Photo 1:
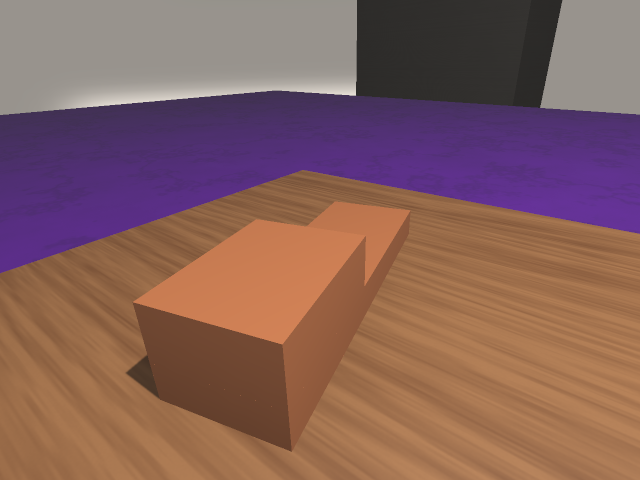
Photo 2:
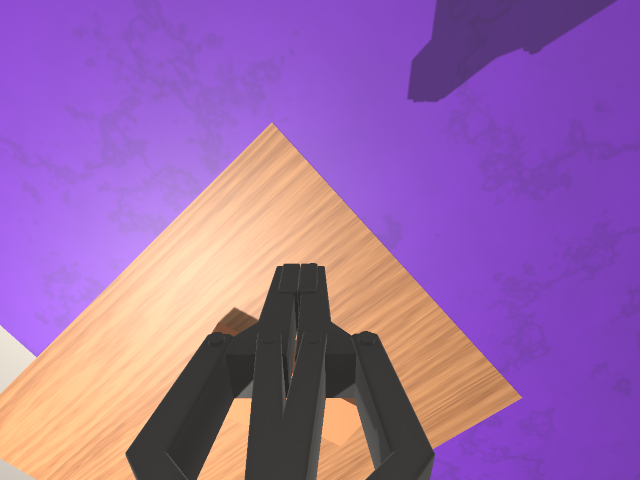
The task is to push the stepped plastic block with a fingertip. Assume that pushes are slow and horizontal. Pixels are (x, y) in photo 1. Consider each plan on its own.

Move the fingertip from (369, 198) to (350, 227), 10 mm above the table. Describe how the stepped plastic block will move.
It slides along with almost no turn.

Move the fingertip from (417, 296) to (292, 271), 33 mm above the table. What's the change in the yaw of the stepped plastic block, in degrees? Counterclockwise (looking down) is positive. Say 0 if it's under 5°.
-17

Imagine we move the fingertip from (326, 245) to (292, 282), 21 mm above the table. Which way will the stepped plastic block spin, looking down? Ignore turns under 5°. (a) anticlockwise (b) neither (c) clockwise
b

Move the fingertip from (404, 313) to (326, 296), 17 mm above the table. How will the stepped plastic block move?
It slides, and turns clockwise by about 10° (seen from above).
